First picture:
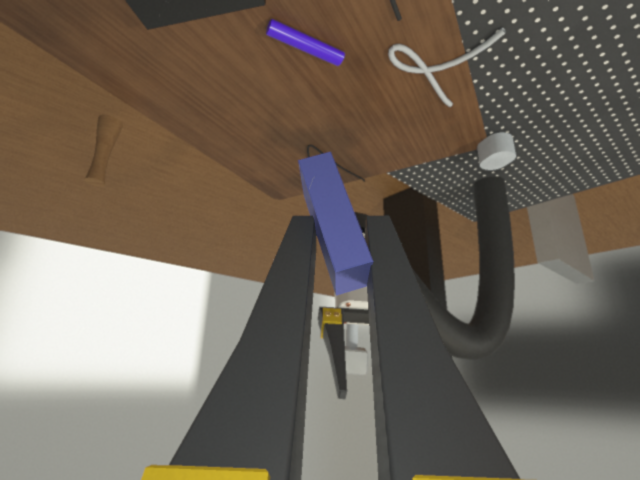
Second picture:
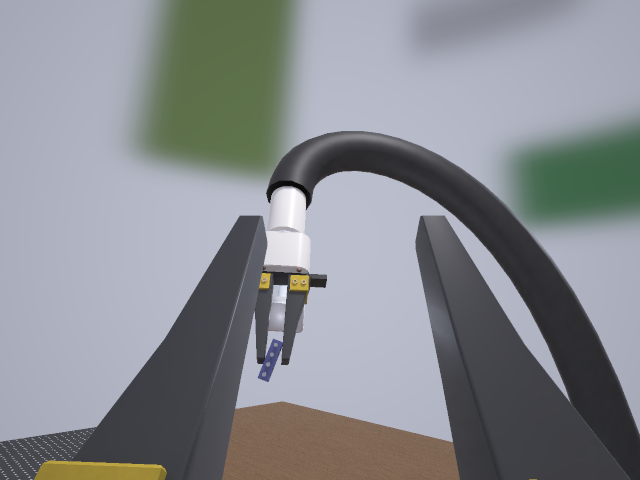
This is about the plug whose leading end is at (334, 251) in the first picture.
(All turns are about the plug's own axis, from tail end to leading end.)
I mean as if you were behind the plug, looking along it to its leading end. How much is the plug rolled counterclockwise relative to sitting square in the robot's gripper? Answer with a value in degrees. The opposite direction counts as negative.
+18
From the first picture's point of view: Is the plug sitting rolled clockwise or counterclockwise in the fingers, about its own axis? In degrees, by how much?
18 deg counterclockwise
